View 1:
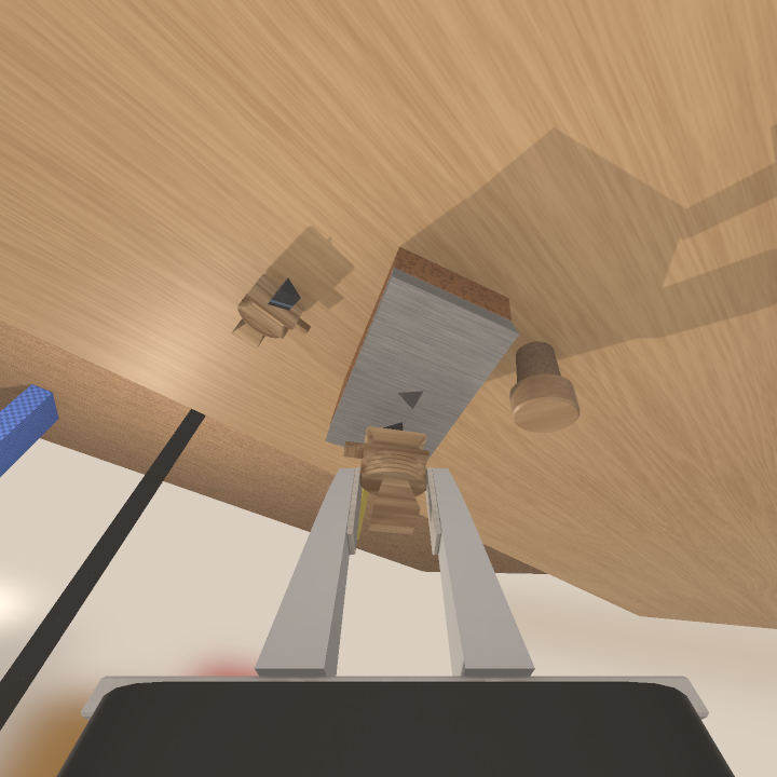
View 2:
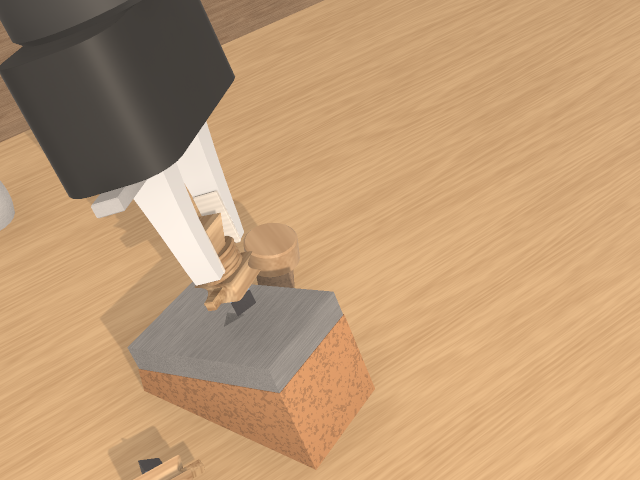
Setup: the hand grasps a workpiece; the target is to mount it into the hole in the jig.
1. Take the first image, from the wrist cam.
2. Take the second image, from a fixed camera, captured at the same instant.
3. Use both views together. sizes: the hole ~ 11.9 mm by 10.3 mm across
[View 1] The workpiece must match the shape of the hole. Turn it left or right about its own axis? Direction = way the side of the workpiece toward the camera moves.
Right
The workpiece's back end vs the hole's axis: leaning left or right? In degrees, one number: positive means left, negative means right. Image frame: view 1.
-3
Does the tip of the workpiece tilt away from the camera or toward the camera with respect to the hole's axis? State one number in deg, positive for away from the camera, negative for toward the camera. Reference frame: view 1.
3
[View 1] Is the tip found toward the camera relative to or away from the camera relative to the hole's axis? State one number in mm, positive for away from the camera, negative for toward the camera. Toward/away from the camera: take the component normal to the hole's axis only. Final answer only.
12
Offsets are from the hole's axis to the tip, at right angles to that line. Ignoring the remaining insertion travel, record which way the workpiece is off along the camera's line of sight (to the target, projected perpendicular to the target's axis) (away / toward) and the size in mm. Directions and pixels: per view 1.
Away, 12 mm
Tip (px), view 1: [393, 430]
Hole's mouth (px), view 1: [411, 397]
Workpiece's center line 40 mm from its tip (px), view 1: [393, 503]
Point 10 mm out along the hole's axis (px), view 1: [411, 411]
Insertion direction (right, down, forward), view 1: [0.05, -0.57, 0.82]
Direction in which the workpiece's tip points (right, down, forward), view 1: [0.00, -0.53, 0.85]
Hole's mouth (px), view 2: [232, 317]
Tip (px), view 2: [243, 308]
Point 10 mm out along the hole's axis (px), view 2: [224, 301]
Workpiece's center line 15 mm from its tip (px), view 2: [230, 281]
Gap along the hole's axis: 9 mm
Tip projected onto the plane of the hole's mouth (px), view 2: [250, 324]
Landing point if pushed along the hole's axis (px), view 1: [394, 417]
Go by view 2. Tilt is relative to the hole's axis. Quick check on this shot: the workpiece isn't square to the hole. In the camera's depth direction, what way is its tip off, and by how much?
Toward the camera, 4°
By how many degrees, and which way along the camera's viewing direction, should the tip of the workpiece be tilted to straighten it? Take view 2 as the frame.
4° away from the camera
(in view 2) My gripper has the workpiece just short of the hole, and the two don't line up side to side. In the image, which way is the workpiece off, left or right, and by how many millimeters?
Right, 7 mm
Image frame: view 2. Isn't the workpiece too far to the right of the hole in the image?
Yes
